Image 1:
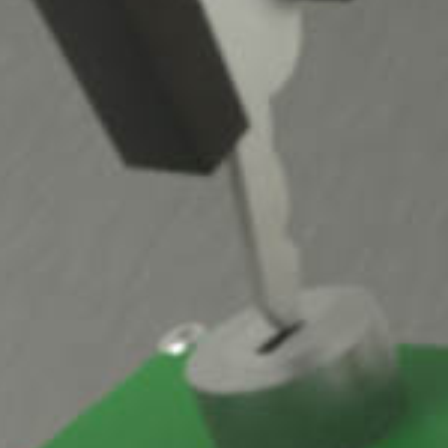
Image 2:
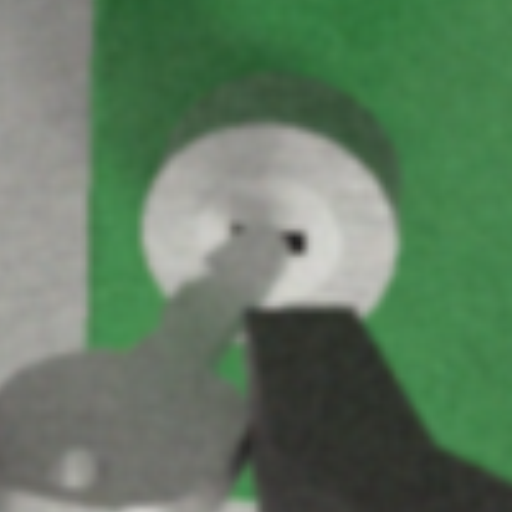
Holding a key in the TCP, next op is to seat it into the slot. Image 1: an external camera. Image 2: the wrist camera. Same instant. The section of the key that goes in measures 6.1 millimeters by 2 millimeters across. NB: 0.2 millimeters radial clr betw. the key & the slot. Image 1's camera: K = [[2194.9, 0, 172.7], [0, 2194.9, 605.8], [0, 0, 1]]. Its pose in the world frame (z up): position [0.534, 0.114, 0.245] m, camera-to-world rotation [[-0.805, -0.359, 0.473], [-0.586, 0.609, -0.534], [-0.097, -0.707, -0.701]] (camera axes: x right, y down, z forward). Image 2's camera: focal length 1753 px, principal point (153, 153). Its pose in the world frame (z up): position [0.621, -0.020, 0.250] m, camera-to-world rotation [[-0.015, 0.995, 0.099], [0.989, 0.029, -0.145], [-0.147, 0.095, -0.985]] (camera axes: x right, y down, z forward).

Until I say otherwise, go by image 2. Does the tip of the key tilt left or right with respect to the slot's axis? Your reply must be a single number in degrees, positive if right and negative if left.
13
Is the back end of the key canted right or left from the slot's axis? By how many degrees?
13° left
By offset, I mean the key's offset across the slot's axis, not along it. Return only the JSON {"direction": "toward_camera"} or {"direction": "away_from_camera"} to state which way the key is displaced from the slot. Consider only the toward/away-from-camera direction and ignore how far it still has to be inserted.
{"direction": "toward_camera"}
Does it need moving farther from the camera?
Yes.
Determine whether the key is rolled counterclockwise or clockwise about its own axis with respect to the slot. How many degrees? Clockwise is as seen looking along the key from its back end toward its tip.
3° counterclockwise
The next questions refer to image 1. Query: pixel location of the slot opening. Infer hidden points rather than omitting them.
(281, 337)
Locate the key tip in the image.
(286, 325)
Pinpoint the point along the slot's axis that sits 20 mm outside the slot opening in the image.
(214, 164)
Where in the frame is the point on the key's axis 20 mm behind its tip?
(249, 134)
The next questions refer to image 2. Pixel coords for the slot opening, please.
(268, 239)
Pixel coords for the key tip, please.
(265, 233)
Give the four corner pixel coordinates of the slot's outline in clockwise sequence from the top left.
(230, 223), (307, 231), (305, 256), (229, 247)
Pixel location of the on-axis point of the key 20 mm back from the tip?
(176, 353)
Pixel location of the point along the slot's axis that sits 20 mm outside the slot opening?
(238, 368)
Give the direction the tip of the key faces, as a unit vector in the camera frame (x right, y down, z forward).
[0.38, -0.40, 0.83]
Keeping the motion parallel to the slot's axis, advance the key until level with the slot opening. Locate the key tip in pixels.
(267, 225)
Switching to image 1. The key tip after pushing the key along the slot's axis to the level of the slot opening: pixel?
(290, 337)
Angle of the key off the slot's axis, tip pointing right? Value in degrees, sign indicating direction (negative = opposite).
-10
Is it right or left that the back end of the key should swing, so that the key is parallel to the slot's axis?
Left
